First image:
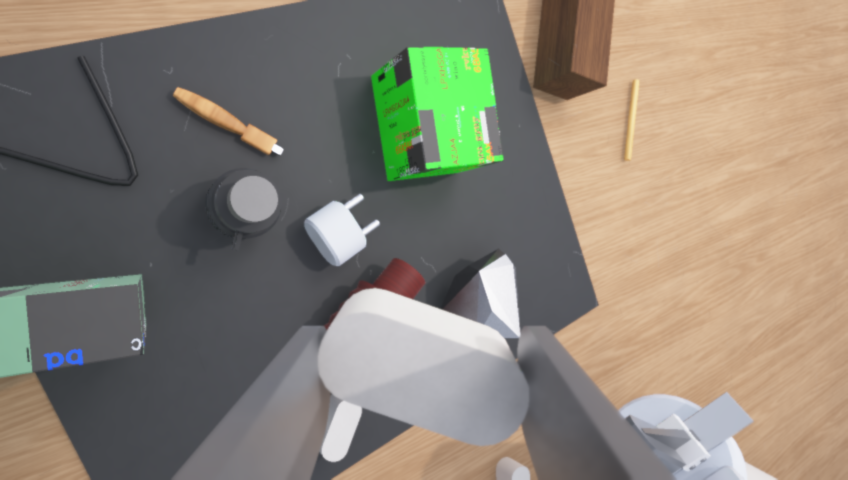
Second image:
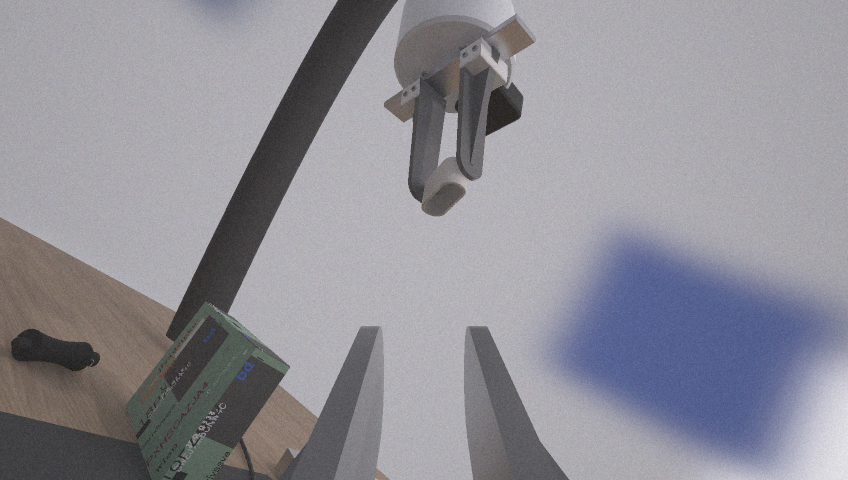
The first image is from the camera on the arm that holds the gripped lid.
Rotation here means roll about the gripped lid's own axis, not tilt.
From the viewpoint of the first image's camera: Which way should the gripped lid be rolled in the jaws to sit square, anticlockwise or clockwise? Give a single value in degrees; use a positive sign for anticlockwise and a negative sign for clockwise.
20
